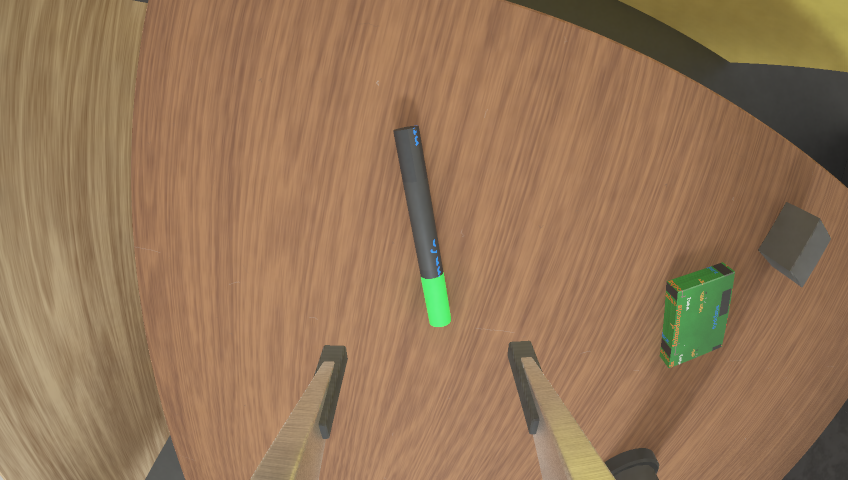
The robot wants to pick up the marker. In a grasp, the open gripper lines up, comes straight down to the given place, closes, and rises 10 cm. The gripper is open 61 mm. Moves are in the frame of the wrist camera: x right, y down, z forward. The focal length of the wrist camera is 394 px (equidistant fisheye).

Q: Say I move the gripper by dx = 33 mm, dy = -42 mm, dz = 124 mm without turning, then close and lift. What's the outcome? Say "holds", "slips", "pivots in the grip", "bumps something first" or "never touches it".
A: bumps something first

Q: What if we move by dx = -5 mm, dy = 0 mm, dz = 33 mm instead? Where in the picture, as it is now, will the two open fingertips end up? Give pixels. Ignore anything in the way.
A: [349, 332] and [481, 330]

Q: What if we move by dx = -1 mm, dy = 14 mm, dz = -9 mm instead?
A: [342, 393] and [509, 390]

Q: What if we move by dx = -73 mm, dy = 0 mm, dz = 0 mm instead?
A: [185, 339] and [316, 347]

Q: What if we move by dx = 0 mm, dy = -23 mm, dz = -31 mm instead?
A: [325, 305] and [531, 300]

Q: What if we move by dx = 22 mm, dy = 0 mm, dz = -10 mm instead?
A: [402, 361] and [570, 352]

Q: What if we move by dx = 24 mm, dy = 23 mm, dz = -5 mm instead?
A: [410, 413] and [566, 403]

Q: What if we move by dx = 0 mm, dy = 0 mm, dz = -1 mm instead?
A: [346, 353] and [508, 349]

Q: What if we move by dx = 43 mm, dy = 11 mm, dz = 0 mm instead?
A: [460, 381] and [607, 368]
